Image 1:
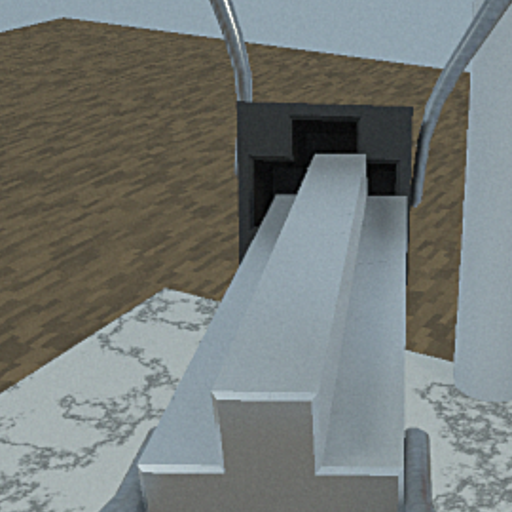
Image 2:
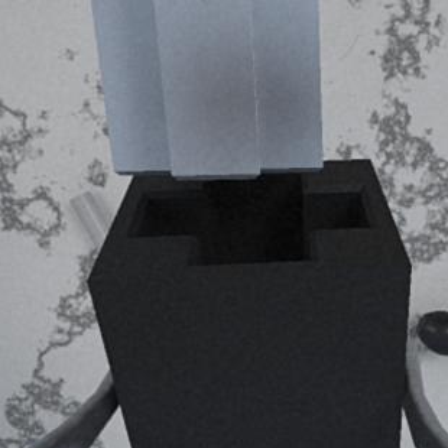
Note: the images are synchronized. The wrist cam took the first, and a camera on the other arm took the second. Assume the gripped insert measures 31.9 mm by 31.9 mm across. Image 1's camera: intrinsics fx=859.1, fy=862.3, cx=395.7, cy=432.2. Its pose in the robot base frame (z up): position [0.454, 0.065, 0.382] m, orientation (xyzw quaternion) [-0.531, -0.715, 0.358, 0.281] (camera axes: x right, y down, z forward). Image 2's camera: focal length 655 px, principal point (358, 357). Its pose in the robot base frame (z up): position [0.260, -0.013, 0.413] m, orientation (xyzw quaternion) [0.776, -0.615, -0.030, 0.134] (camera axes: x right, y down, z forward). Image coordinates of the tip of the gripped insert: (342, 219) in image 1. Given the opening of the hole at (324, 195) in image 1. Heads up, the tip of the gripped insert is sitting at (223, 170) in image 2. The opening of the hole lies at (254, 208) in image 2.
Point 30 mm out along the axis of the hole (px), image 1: (314, 192)
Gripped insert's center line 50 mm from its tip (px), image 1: (325, 290)
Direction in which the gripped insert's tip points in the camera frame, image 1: [0.01, -0.50, 0.87]
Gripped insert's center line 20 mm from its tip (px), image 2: (212, 35)
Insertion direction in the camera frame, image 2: [-0.01, 0.81, 0.59]
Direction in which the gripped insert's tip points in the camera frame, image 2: [0.01, 0.94, 0.35]
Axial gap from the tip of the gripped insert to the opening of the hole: 4 mm
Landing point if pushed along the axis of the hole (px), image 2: (225, 196)
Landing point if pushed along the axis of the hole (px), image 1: (343, 219)
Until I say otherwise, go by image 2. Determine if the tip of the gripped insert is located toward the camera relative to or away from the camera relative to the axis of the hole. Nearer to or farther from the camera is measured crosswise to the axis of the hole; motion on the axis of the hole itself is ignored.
Away
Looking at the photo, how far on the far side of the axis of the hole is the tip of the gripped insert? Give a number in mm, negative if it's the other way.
6
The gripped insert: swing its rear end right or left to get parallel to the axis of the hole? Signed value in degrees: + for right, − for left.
-2
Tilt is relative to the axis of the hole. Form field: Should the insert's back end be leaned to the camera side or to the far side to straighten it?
The back end should be leaned 15° to the camera side.
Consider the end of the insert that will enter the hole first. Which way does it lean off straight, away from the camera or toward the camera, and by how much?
Toward the camera, 15°
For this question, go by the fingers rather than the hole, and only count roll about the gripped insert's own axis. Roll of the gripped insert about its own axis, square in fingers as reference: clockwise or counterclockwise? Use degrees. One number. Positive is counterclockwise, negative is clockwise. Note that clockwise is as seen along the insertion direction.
0
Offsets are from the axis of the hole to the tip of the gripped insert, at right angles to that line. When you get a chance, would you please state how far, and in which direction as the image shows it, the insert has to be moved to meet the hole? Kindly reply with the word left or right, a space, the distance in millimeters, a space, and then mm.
right 4 mm
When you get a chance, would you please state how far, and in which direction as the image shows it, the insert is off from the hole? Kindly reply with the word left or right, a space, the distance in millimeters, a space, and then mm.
left 4 mm
